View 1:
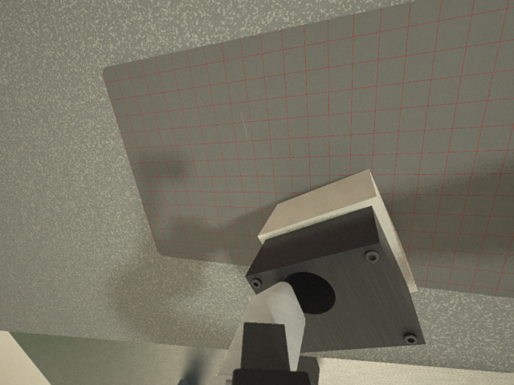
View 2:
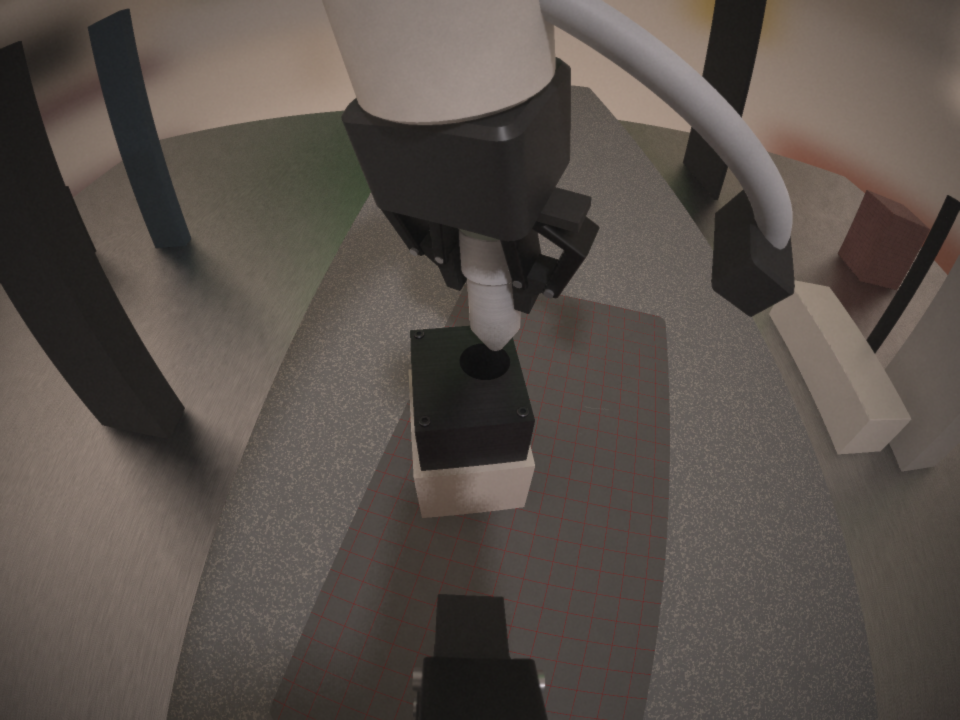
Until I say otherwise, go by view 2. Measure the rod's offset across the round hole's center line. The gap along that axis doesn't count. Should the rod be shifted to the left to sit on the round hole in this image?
Yes
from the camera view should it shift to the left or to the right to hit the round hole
to the left
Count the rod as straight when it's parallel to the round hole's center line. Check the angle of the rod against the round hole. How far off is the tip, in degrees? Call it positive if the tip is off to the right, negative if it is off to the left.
+4°
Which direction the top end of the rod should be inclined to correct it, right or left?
It should be inclined to the right.
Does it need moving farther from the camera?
No.
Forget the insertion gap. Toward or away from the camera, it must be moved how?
Toward the camera
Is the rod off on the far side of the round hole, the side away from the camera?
Yes
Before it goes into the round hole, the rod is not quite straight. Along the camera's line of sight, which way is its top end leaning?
Away from the camera
